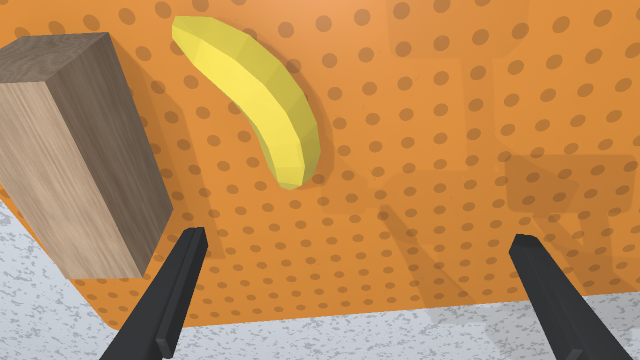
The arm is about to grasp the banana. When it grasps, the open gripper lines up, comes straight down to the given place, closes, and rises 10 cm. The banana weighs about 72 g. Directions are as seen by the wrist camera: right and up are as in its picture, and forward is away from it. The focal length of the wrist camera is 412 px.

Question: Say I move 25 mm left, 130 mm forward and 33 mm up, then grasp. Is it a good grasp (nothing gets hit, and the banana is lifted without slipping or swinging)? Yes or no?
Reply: Yes

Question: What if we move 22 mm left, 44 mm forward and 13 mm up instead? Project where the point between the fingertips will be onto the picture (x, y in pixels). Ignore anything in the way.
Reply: (294, 191)

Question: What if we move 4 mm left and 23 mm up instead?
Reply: (344, 160)

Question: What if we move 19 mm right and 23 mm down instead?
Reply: (421, 318)

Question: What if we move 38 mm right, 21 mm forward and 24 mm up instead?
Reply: (462, 162)
